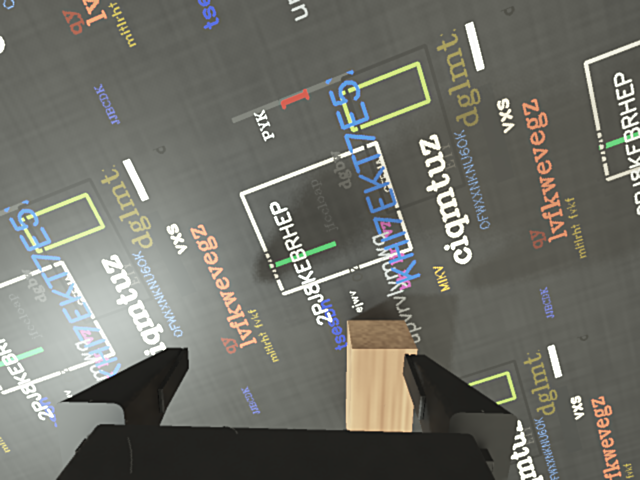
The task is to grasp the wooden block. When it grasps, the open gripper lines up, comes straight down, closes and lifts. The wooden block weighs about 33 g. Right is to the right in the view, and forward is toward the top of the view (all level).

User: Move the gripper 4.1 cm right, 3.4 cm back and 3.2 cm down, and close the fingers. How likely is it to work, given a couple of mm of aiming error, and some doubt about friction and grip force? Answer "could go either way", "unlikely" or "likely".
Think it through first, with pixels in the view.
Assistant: Open fingertips: (291, 382) and (465, 386)
Their height above the table: 1.1 cm
Way in: clear.
The fingers overlap it by 1.8 cm from their tips.
Width at the pads: 3.0 cm
Once gripped, the pads press on it head-on.
Weight: about 33 g
Center of mass: (377, 387), 0.1 cm horizontally from the middle of where it's gripped
The pads can hold that.
Answer: likely

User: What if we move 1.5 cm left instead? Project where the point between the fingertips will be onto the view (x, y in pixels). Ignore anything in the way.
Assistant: (262, 360)

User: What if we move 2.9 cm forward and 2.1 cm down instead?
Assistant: (297, 280)
